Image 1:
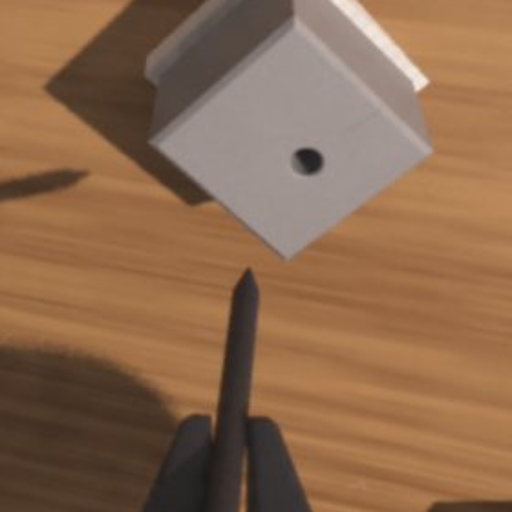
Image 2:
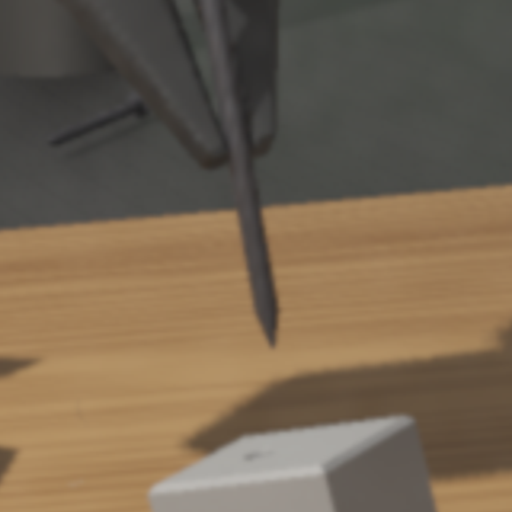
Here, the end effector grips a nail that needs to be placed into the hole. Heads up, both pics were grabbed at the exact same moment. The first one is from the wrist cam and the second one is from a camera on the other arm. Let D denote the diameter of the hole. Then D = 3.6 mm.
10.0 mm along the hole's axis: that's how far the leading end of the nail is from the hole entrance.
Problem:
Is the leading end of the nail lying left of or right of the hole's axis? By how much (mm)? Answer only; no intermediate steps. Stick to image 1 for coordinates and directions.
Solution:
left, 7 mm

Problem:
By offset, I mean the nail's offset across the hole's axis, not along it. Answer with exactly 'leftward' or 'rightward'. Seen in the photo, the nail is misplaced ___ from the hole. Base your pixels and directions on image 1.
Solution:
leftward

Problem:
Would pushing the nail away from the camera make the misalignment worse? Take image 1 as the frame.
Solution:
Yes

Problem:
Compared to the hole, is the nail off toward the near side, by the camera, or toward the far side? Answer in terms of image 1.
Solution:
Toward the far side, 7 mm.

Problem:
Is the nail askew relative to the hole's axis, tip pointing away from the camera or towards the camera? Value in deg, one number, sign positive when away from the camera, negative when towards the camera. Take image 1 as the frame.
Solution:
1

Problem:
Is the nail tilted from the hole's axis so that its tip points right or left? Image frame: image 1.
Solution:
right

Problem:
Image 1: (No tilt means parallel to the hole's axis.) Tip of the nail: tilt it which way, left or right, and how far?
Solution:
4° to the left
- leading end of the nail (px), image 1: (248, 268)
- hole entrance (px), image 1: (306, 163)
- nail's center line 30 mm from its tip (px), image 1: (224, 484)
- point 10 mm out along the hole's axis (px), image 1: (310, 213)
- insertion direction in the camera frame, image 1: [0.08, -0.53, 0.84]
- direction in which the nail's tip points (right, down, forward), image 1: [0.15, -0.52, 0.84]
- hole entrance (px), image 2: (260, 453)
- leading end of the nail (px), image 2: (273, 349)
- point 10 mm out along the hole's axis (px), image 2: (239, 368)
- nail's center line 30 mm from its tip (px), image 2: (228, 91)
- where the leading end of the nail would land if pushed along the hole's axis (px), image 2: (294, 432)
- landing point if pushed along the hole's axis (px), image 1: (248, 216)
